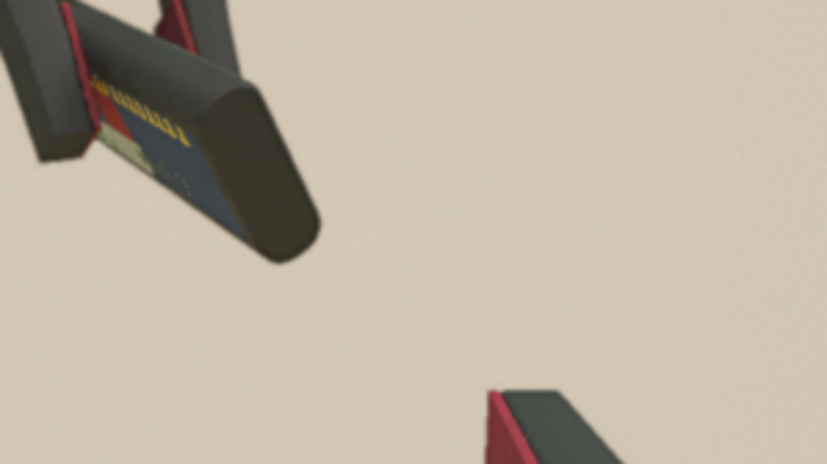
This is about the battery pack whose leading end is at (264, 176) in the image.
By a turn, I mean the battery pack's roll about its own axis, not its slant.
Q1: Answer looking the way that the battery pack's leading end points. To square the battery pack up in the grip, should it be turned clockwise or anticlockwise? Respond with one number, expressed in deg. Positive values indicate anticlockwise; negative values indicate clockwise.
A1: 28
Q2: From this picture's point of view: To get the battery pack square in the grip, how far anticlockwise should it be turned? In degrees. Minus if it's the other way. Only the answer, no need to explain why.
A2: -28
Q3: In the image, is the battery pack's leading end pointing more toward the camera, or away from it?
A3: Toward
